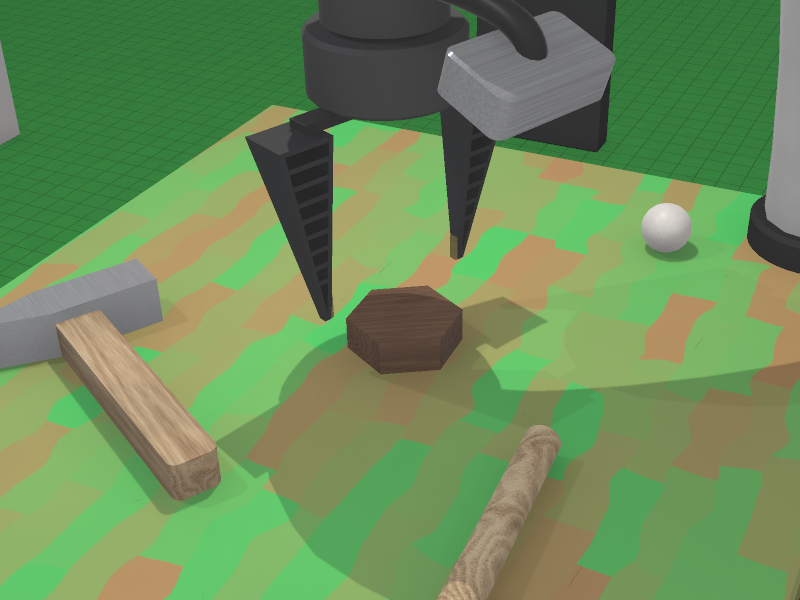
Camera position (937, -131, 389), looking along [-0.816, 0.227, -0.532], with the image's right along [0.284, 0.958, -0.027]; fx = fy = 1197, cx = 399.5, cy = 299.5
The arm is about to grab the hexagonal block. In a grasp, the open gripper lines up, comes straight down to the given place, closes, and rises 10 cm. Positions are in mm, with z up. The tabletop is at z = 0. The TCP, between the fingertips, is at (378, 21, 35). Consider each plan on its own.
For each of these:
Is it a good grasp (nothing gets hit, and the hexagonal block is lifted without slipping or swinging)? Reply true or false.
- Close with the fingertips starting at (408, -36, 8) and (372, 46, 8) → false
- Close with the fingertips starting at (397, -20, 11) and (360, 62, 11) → true
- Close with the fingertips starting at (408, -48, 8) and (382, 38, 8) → false
